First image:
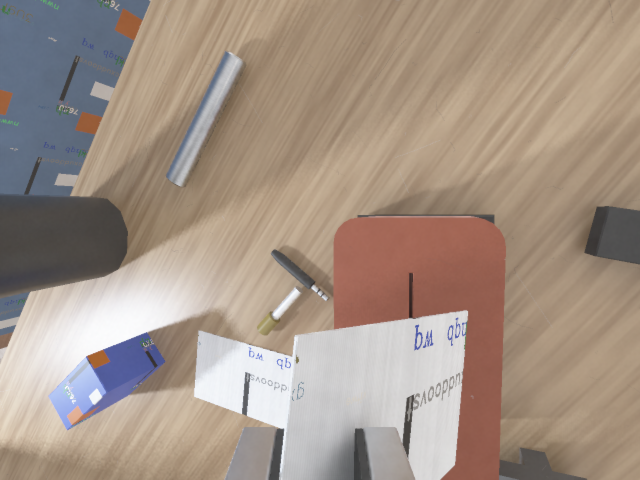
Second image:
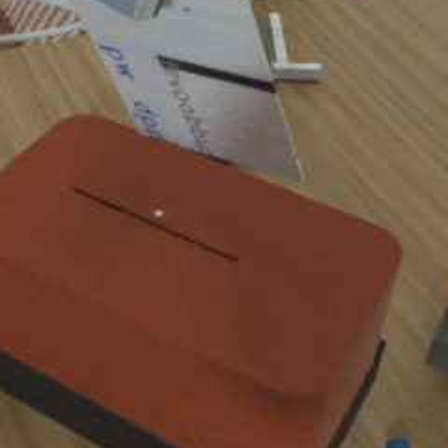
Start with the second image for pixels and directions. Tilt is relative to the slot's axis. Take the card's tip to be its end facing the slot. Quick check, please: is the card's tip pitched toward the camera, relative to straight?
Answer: No
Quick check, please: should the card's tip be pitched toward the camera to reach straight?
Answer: Yes
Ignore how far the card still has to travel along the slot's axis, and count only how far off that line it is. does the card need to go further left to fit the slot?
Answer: yes
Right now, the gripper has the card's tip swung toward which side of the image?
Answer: Right
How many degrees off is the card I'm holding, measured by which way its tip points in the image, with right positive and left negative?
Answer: 18°
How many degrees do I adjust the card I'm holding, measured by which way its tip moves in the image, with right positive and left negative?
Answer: -18°
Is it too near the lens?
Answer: No
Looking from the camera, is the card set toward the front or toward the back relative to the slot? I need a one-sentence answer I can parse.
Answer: It is set toward the back.
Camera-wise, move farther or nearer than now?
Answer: Nearer
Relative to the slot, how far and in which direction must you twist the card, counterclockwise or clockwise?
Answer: Twist it 2° counterclockwise.
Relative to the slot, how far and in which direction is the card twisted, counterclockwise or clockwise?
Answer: It's twisted 2° clockwise.
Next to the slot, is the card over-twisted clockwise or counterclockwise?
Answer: clockwise
